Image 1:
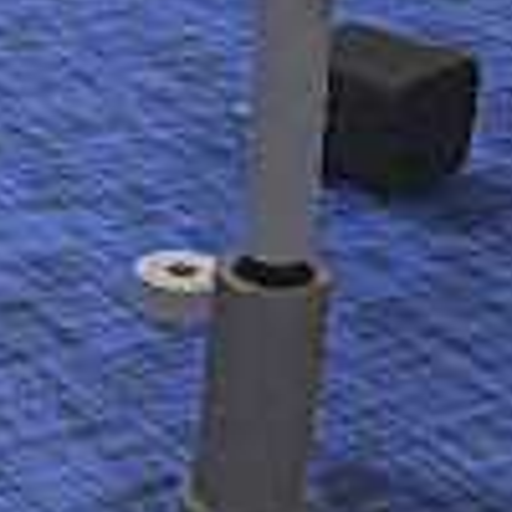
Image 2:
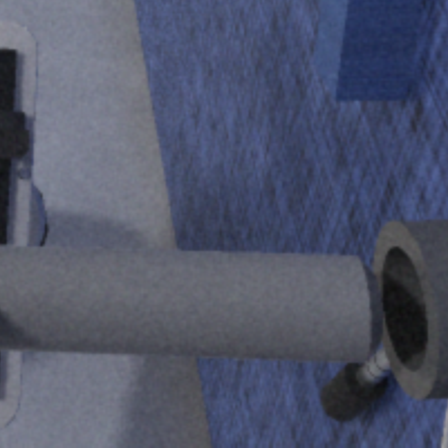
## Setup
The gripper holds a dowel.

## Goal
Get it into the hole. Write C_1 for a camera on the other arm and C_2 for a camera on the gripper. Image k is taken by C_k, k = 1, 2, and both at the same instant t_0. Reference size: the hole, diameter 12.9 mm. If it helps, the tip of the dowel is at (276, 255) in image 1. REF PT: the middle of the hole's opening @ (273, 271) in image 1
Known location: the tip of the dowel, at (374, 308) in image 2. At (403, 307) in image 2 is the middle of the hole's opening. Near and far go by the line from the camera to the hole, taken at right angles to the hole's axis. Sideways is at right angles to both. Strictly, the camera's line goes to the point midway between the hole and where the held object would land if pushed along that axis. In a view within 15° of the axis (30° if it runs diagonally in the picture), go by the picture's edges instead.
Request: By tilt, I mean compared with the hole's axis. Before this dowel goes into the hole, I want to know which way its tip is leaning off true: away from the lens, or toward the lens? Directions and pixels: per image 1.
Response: Away from the lens
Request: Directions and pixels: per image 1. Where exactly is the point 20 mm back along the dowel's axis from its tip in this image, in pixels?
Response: (284, 137)
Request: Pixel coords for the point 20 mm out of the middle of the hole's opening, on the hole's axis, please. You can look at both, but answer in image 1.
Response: (288, 149)
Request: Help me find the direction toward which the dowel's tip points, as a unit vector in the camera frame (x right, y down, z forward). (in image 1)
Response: [0.01, 0.81, 0.58]
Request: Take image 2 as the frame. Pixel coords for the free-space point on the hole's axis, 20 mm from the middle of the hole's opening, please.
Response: (222, 313)
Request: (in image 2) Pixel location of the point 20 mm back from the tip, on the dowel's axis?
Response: (190, 303)
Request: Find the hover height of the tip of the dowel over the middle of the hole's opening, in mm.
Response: 3.0 mm
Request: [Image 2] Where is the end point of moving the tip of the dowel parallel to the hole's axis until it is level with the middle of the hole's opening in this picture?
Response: (401, 308)
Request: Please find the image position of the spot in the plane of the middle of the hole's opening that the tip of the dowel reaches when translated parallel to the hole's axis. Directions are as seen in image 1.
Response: (274, 273)
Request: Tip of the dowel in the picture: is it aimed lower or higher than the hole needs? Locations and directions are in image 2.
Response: lower
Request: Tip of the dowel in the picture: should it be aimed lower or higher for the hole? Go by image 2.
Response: higher
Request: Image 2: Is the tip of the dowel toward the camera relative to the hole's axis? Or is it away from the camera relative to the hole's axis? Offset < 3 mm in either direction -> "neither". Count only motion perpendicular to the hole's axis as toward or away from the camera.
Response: neither
